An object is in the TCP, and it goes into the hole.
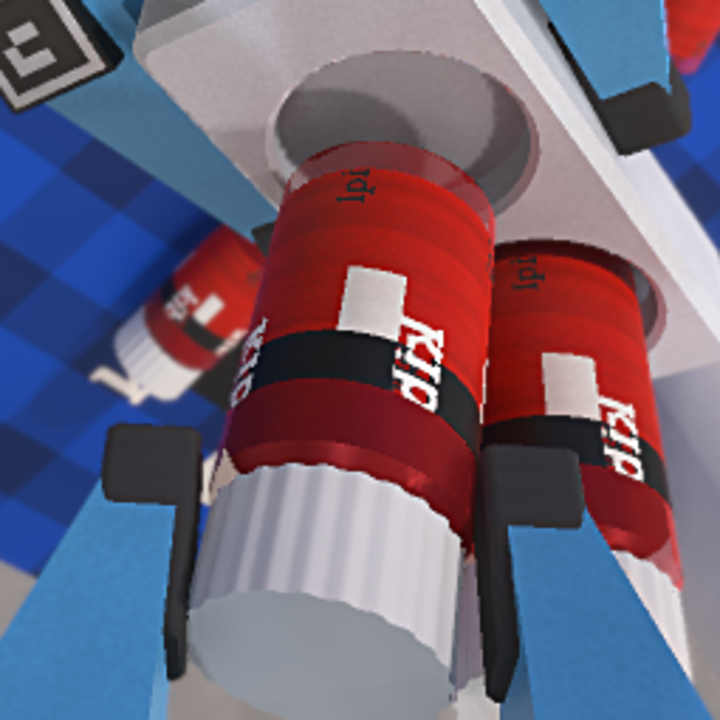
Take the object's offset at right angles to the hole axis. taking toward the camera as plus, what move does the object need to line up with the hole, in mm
+8.1 mm

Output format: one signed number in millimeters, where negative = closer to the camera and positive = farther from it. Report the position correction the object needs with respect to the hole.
-8.1

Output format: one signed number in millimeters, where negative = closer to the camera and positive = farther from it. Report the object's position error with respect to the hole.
8.1

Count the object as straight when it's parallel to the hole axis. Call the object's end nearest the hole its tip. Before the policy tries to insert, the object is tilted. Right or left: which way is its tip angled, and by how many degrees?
Right, 6 degrees

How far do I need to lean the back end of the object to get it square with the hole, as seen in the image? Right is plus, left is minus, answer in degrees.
6°

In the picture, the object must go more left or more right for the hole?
More right

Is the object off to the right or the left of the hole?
It's off to the left.

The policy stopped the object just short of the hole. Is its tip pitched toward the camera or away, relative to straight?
Its tip is pitched away from the camera.

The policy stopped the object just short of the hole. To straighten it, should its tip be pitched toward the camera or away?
Its tip should be pitched toward the camera.

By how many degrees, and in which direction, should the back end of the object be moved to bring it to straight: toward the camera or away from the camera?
2°, away from the camera
